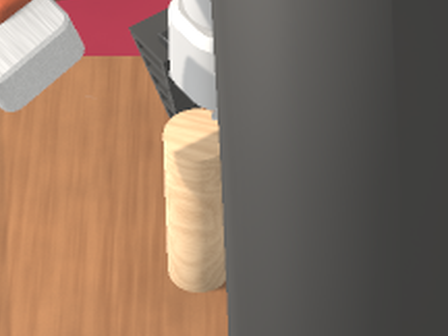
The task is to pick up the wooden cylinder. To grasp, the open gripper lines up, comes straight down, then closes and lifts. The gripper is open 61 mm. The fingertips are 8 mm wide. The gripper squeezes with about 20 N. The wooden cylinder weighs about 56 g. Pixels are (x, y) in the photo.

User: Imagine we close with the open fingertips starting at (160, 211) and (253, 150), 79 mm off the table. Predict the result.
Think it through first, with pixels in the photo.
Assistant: Way in: clear.
The fingers overlap it by 27 mm from their tips.
Width at the pads: 33 mm
Once gripped, the pads press on it head-on.
Weight: about 56 g
Center of mass: (198, 204), 7 mm horizontally from the middle of where it's gripped
The pads can hold that.
Answer: It's held firmly, and lifts cleanly.
